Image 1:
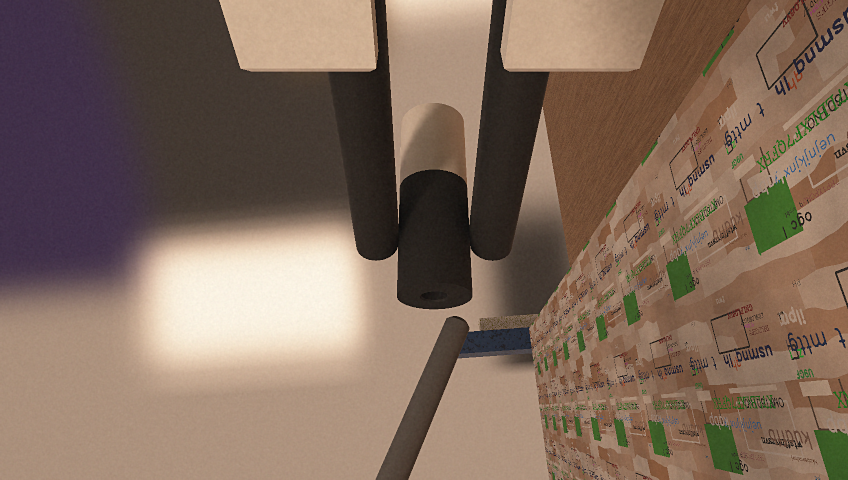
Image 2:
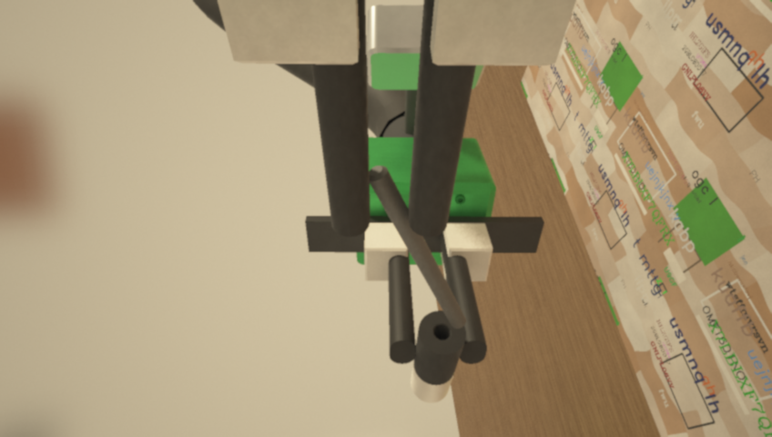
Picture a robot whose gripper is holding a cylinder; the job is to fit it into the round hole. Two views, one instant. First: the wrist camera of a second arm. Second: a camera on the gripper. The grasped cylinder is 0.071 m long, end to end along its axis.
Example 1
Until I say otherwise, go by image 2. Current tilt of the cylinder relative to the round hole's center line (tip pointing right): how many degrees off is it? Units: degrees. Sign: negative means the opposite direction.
+24
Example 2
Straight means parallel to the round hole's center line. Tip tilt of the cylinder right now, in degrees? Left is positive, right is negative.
-24°
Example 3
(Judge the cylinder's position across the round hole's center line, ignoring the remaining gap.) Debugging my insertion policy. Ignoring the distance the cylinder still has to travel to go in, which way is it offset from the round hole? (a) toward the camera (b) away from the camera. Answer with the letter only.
b
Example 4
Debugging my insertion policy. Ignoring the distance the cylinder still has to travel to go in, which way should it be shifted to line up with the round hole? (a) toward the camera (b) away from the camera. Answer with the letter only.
a
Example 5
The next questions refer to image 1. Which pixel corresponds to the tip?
[459, 320]
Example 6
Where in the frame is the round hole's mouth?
[434, 296]
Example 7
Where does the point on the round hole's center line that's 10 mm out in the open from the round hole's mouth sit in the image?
[435, 341]
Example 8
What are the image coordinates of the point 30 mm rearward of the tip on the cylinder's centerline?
[400, 458]
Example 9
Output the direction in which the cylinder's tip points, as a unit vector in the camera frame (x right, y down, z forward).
[0.40, -0.77, 0.50]
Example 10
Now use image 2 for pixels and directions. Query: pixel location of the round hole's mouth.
[442, 331]
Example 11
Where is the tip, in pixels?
[459, 322]
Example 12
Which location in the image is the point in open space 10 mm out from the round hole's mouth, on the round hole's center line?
[445, 318]
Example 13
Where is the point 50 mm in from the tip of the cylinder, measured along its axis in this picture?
[407, 228]
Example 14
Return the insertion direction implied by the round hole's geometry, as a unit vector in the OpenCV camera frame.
[-0.01, 0.65, 0.76]
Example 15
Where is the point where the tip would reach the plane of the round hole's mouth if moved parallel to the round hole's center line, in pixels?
[456, 330]
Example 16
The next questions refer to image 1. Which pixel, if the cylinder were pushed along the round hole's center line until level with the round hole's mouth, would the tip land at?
[458, 295]
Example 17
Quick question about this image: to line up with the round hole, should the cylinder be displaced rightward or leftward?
It should be displaced leftward.
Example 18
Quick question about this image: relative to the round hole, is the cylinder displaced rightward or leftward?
It's displaced rightward.
